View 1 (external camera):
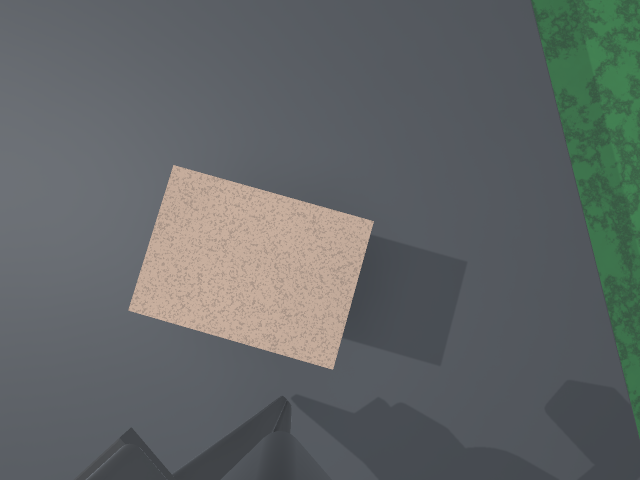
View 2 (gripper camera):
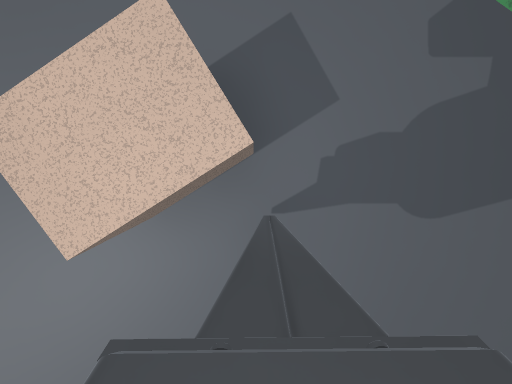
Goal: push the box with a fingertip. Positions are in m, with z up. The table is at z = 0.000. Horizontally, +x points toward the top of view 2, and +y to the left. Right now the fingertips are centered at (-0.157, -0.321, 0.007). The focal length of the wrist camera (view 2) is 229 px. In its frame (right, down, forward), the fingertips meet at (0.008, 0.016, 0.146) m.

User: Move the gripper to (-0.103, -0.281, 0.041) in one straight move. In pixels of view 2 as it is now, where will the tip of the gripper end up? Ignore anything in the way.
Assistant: (188, 120)

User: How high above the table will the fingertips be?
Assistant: 0.041 m

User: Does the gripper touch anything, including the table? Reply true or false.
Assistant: true

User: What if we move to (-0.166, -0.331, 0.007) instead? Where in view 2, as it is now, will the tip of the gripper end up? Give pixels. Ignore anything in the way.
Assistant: (284, 231)
